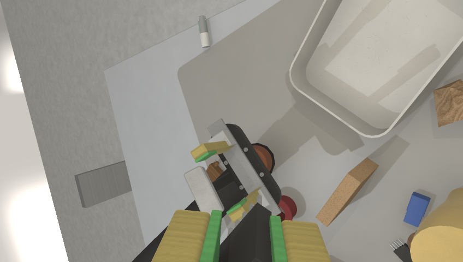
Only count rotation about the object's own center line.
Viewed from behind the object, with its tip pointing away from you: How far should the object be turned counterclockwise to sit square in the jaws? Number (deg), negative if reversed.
31
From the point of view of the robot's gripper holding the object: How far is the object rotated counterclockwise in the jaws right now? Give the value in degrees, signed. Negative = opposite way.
-31
